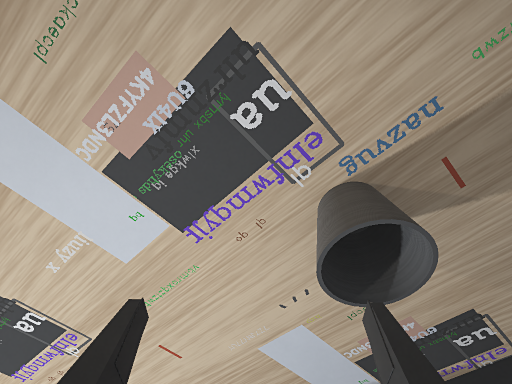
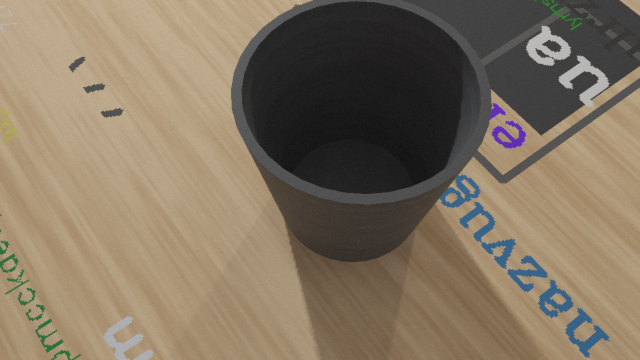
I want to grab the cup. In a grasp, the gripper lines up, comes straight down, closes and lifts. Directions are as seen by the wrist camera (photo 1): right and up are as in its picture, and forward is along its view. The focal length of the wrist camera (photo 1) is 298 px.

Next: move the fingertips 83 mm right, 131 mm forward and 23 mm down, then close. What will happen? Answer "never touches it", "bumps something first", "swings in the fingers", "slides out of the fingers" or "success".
slides out of the fingers

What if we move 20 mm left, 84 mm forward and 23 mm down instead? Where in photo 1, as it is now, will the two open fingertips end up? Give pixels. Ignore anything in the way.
[160, 294] and [296, 296]

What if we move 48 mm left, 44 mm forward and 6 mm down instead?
[94, 289] and [259, 291]
